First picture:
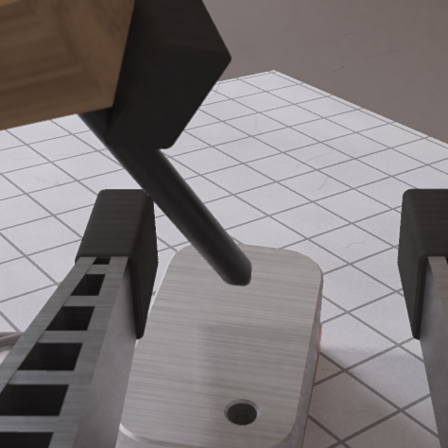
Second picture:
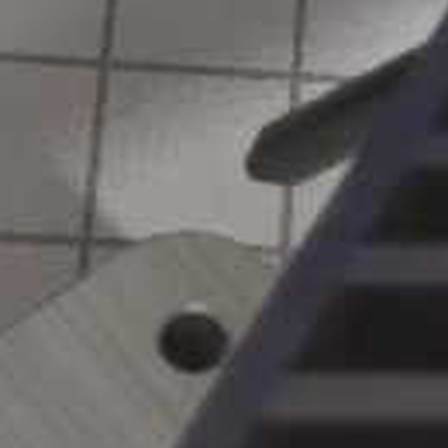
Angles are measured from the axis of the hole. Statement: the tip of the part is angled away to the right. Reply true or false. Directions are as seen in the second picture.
false
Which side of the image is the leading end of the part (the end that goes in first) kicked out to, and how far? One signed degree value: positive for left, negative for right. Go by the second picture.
31°
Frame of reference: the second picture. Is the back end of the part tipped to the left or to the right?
right
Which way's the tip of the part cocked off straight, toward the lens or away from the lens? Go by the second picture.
Toward
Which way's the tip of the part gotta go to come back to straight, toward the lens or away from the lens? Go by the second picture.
Away
